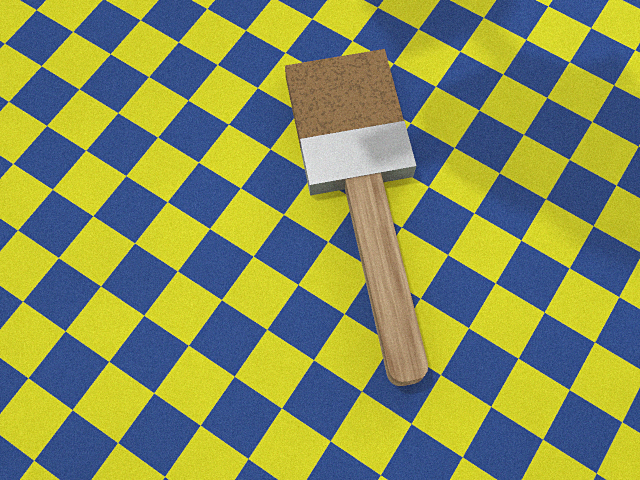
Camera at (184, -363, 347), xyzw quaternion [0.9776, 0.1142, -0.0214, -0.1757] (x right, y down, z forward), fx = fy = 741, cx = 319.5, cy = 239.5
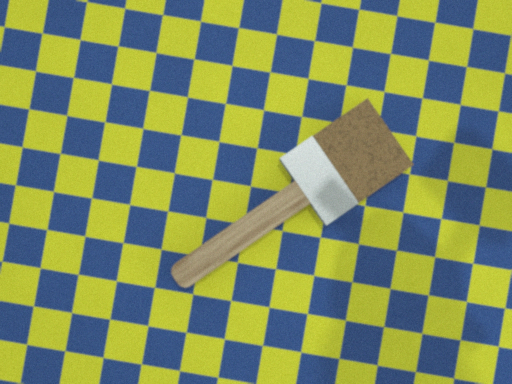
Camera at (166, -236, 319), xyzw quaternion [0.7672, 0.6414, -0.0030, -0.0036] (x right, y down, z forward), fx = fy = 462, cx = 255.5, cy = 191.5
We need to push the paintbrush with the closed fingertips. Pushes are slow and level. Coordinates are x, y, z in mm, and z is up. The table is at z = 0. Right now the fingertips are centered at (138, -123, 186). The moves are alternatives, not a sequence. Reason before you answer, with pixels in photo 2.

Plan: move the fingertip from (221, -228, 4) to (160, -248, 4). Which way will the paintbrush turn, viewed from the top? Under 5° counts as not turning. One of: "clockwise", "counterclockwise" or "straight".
Center of mass: (306, 188)
Path: (280, 274) to (236, 191)
Looking along the push, its line passes 43 mm left of the center of mass.
Pushing on the left turns it clockwise.
Answer: clockwise

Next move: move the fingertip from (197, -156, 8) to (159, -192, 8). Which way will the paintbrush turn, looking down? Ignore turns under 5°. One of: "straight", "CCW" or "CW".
Center of mass: (306, 188)
Path: (380, 221) to (317, 175)
Looking along the push, its line passes 11 mm right of the center of mass.
Pushing on the right turns it counterclockwise.
Answer: CCW
